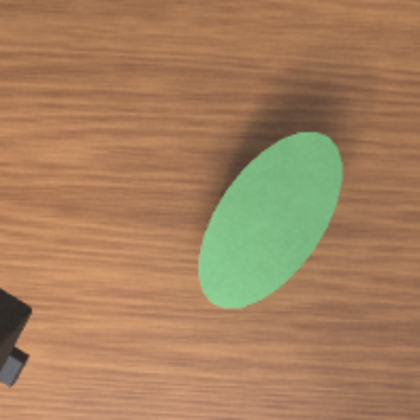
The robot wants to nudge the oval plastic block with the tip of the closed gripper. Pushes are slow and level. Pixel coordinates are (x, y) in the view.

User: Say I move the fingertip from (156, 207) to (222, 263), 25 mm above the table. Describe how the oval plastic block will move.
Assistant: It slides, and turns counterclockwise by about 20° (seen from above).
